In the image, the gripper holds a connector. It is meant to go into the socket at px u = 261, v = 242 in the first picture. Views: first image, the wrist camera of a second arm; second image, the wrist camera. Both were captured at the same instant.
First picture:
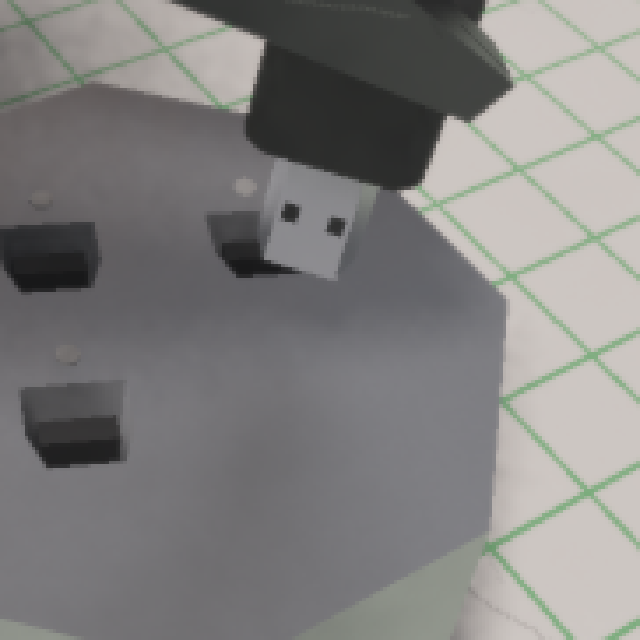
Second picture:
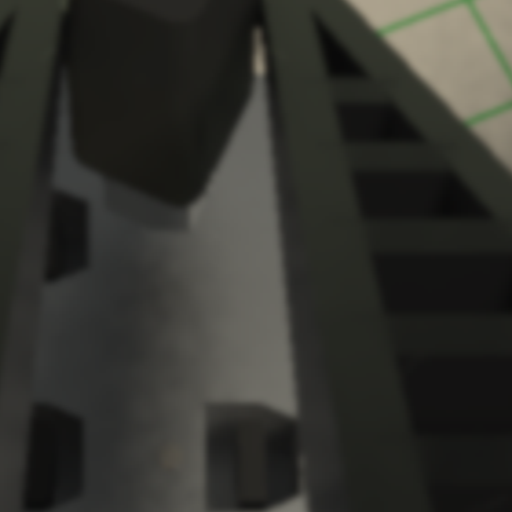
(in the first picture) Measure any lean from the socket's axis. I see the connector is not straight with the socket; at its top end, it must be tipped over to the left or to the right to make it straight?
It must be tipped to the left.
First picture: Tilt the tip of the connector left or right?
Right
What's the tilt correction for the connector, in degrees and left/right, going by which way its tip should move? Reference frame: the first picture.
4° right
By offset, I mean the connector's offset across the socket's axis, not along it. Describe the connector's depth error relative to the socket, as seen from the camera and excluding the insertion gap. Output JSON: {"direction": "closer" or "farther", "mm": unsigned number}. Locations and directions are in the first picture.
{"direction": "closer", "mm": 10.0}
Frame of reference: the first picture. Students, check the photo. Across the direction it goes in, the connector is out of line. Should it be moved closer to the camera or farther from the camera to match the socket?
Farther
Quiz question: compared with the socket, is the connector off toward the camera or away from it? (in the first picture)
Toward it
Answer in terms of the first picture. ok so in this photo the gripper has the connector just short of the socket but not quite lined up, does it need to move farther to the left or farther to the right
farther to the left
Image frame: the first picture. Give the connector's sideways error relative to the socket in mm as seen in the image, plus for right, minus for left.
+3.7 mm
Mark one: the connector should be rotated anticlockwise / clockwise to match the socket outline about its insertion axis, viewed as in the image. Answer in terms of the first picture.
anticlockwise
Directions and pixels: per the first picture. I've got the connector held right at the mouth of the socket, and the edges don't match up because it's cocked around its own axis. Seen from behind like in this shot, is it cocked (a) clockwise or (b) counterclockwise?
a
